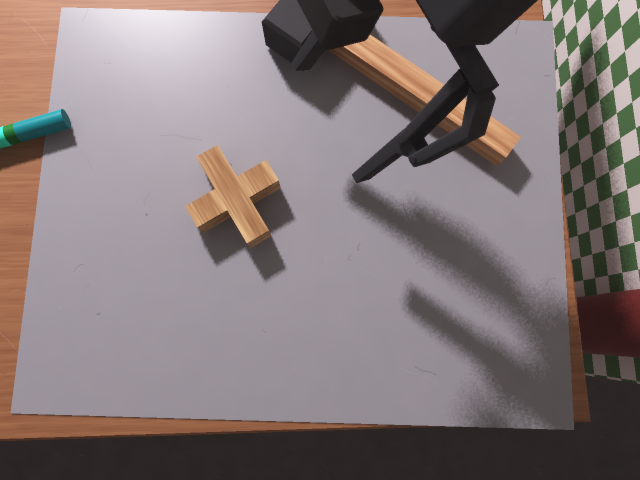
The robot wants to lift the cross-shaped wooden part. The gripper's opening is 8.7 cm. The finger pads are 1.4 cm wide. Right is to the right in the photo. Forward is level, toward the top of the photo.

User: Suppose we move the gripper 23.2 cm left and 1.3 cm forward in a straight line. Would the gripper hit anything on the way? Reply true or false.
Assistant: false
